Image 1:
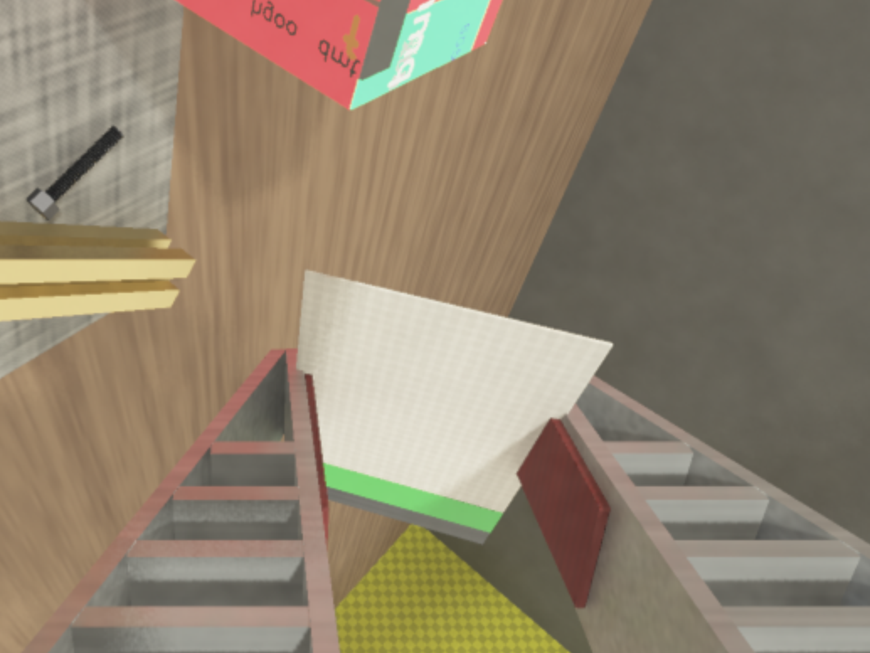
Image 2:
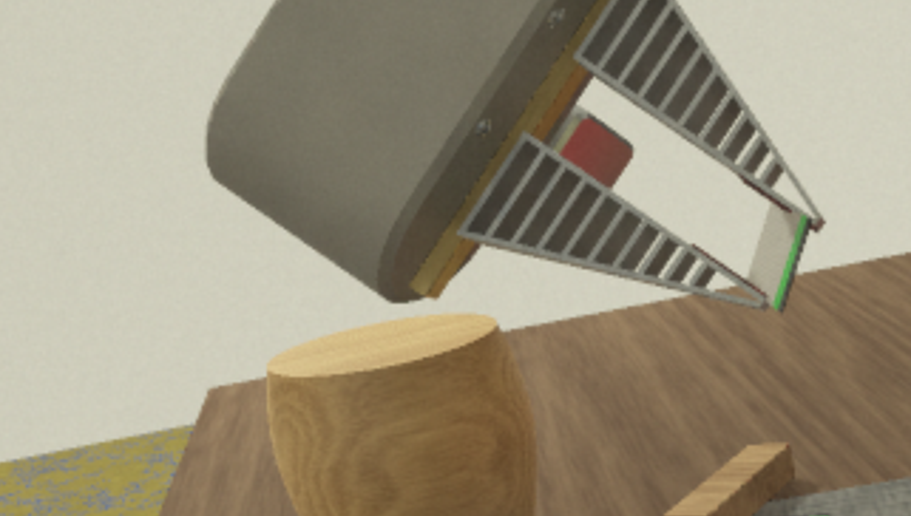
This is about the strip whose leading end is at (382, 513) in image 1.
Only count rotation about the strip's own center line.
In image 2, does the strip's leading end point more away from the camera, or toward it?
Toward
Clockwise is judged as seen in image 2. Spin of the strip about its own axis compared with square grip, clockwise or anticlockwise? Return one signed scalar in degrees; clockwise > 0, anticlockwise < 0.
-17
